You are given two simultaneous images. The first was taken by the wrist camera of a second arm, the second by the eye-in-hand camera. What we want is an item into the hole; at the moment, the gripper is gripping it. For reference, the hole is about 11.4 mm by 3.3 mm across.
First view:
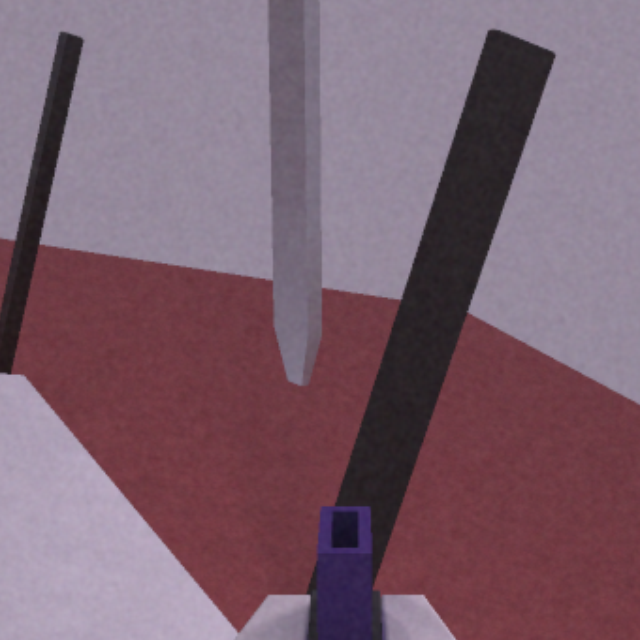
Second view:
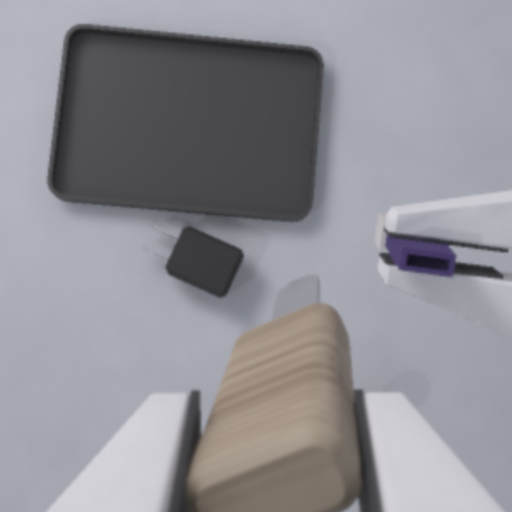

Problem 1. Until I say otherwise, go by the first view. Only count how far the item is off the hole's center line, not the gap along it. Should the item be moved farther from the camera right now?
No
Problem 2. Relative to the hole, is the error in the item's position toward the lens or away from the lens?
Away from the lens
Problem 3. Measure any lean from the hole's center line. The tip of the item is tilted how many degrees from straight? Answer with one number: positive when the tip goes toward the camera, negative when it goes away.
+3°
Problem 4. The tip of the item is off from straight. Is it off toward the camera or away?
toward
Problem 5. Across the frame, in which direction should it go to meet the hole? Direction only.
right
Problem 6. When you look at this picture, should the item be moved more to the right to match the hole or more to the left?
right
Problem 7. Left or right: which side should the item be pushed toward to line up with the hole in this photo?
right
